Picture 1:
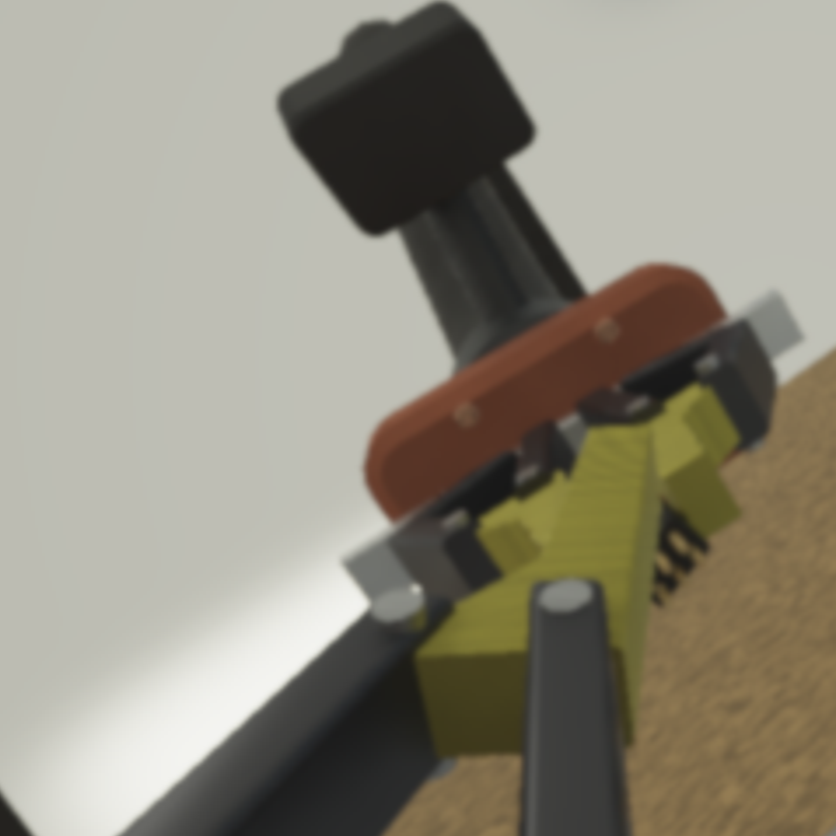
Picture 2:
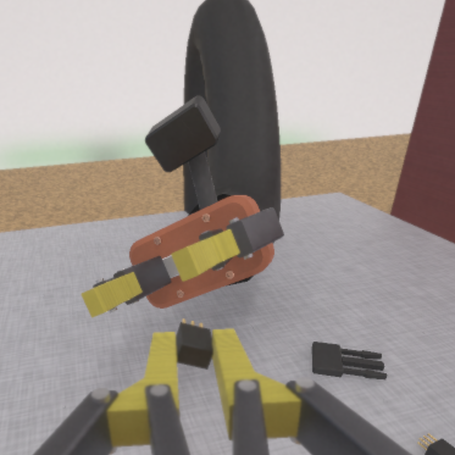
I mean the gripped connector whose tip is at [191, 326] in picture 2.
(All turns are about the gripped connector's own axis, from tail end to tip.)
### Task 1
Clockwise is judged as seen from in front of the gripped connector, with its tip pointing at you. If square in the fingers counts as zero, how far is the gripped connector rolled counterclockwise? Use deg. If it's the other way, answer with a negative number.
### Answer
18
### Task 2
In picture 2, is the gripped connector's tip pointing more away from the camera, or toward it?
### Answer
away
